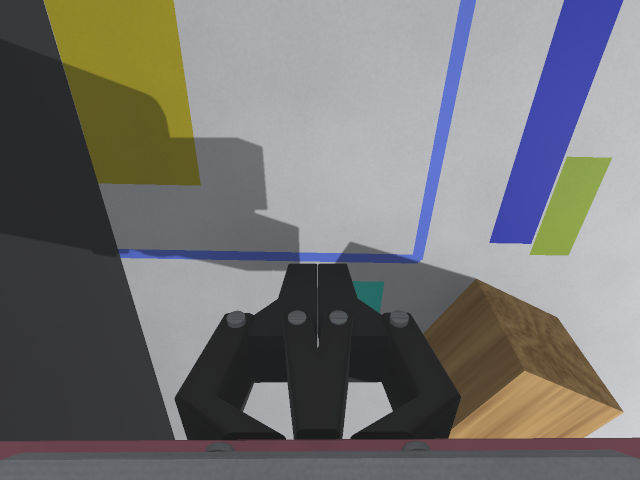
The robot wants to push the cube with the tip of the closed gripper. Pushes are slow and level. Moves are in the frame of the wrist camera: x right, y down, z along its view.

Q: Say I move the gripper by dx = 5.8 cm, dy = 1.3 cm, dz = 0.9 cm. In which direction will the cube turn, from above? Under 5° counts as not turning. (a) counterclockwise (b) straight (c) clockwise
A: c
